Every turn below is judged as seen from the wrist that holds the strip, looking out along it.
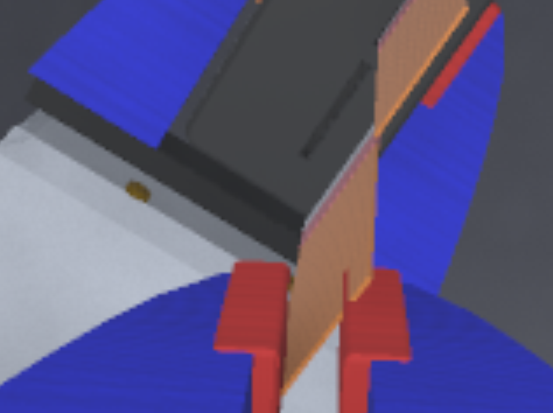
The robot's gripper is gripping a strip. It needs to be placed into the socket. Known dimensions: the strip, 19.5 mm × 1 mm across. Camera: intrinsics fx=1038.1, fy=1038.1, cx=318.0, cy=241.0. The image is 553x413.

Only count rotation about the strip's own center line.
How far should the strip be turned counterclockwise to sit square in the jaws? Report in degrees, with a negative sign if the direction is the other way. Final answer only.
+29.8
